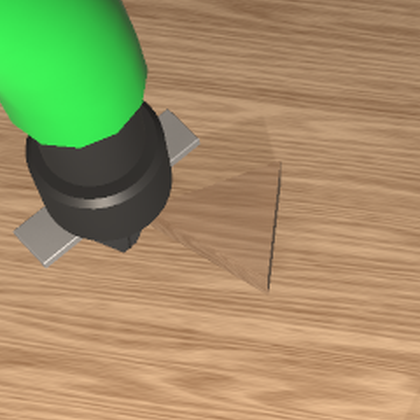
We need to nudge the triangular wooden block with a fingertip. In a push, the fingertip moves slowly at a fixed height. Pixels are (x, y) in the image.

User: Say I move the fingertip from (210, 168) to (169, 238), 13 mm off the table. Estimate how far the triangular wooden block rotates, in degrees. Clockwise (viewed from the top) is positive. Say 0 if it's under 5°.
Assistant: -27
